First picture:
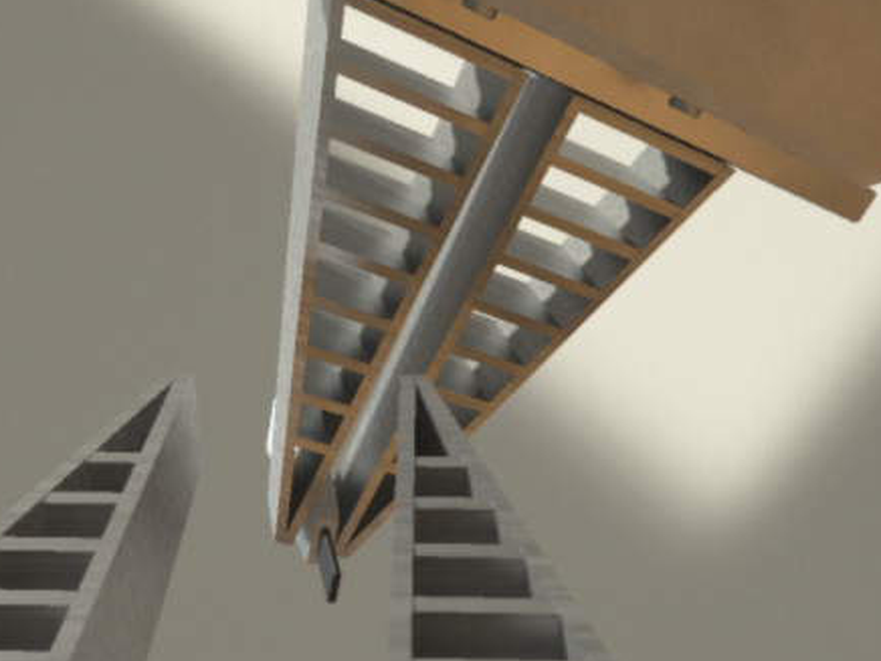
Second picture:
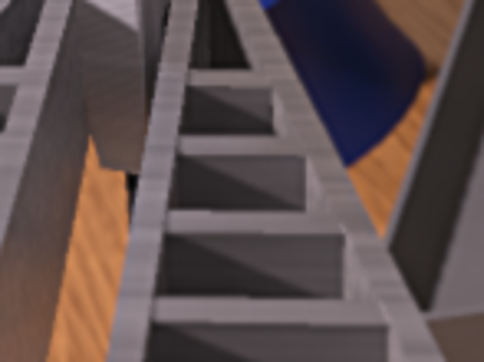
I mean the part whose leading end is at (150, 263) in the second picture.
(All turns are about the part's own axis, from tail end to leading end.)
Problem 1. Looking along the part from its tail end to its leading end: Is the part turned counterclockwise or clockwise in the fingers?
Clockwise
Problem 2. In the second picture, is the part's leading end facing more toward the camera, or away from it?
Away
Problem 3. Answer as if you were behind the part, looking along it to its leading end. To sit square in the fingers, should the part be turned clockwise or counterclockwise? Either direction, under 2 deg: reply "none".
Counterclockwise
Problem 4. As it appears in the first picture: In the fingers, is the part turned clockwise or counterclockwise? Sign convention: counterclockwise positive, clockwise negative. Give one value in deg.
12.9
